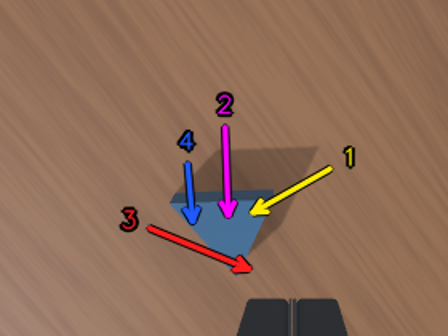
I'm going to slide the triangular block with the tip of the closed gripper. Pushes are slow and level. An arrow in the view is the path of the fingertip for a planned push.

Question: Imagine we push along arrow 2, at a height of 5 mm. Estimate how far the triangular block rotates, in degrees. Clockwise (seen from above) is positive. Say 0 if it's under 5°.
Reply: 0
